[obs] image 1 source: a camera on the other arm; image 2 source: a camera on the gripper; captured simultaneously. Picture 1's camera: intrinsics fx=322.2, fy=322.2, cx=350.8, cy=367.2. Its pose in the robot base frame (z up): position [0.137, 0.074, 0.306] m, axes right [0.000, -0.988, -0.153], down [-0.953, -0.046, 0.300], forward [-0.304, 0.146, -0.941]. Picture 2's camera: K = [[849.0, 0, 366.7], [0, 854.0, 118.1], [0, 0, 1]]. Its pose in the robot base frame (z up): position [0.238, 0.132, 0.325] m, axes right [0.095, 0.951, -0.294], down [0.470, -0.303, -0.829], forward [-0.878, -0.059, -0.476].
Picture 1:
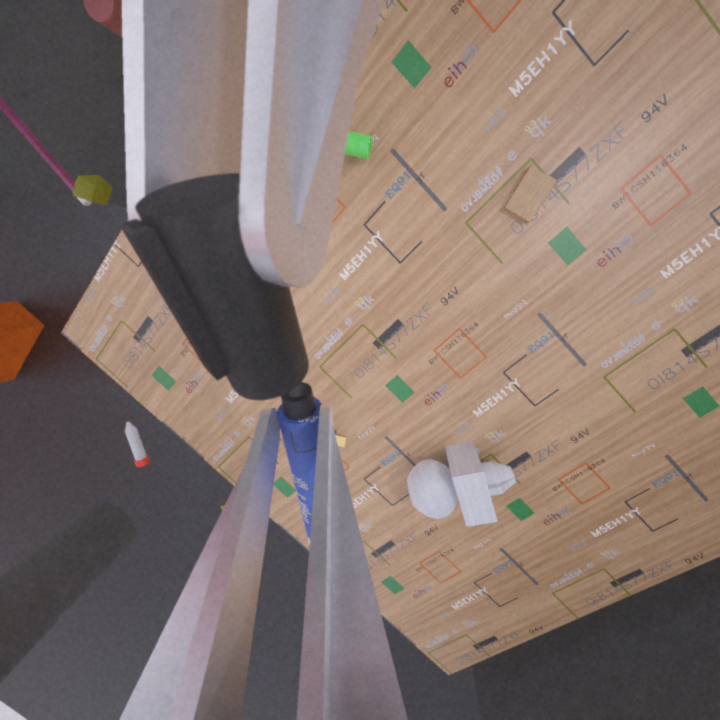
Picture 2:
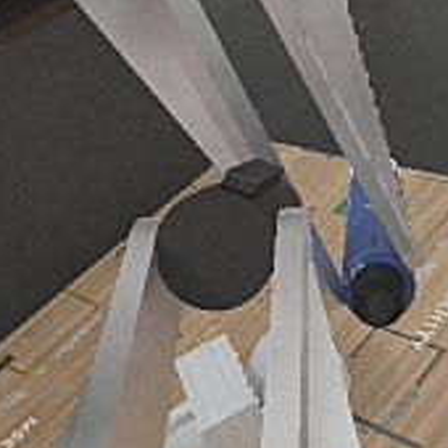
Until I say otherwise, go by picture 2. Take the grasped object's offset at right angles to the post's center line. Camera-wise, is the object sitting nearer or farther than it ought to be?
nearer
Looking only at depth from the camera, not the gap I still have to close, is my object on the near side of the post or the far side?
It's on the near side.
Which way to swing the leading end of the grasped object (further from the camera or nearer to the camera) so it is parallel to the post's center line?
Nearer
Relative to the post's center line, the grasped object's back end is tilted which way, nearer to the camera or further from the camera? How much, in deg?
Nearer, 10°
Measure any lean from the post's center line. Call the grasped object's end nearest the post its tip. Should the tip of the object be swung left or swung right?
It should be swung left.
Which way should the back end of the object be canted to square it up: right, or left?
It should be canted right.
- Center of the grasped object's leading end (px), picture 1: (270, 370)
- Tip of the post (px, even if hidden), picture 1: (293, 378)
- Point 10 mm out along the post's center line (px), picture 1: (289, 355)
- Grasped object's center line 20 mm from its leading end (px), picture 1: (236, 284)
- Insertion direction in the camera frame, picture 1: [0.05, 0.81, 0.58]
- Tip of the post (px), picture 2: (379, 314)
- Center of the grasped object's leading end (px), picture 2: (256, 216)
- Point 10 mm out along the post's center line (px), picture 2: (379, 334)
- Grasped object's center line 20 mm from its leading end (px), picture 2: (234, 234)
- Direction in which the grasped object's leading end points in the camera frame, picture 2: [0.03, -0.02, 1.00]
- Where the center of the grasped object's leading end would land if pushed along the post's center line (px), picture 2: (276, 171)
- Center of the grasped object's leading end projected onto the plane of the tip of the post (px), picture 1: (293, 466)
